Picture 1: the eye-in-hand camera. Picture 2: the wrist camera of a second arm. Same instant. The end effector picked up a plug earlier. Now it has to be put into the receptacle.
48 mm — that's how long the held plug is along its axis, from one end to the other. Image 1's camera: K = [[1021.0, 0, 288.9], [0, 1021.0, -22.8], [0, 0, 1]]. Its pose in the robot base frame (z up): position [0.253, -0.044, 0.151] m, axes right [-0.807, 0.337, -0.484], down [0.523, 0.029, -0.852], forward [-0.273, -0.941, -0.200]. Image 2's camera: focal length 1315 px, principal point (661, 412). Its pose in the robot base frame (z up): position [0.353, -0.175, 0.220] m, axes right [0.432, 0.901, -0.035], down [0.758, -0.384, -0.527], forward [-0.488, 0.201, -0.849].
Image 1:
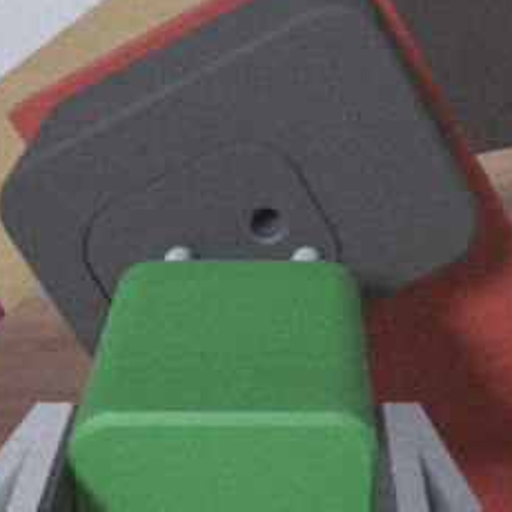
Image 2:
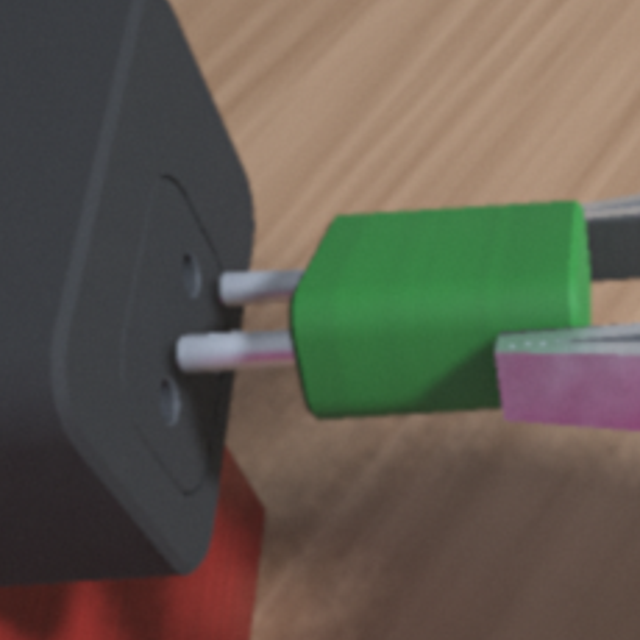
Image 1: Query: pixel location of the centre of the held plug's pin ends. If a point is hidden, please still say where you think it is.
(243, 259)
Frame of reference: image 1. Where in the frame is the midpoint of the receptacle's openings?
(212, 253)
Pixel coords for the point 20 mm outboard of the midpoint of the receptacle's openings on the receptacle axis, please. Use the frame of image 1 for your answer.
(201, 327)
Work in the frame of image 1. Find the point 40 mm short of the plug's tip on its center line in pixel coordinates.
(227, 436)
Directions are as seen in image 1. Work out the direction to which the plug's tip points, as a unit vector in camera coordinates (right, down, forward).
[0.00, -0.23, 0.97]
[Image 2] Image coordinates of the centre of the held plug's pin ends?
(202, 321)
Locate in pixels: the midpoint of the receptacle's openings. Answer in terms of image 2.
(180, 335)
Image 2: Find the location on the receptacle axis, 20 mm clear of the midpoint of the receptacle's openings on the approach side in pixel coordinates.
(343, 325)
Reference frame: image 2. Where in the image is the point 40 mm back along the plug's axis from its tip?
(520, 301)
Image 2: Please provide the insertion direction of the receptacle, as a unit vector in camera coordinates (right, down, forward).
[-1.00, 0.06, 0.00]
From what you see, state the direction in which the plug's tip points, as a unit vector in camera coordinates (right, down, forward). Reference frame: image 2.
[-1.00, 0.06, 0.00]
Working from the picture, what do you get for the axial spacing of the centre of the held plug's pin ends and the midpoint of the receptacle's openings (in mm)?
1.3 mm
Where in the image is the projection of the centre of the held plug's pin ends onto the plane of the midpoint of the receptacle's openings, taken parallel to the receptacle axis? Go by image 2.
(192, 321)
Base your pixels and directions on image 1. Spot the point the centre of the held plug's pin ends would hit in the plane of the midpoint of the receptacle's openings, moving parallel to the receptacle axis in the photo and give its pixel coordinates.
(243, 255)
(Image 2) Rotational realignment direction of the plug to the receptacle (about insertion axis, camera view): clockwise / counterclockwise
counterclockwise
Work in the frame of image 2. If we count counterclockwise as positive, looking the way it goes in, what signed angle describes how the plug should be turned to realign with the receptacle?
29°
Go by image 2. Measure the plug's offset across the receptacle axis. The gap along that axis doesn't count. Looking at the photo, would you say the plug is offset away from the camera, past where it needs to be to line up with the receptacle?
Yes
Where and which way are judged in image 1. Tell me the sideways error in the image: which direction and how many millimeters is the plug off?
Right, 4.8 mm
